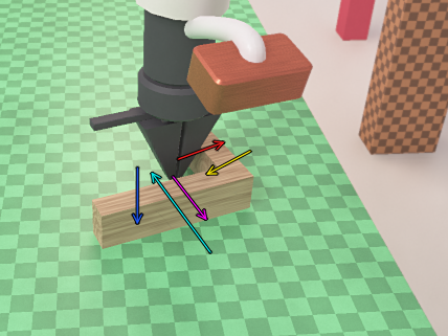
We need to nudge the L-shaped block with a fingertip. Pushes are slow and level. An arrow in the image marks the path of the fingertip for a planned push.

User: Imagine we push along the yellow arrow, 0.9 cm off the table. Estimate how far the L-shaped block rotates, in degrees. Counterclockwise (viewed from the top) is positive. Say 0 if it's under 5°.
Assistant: 0
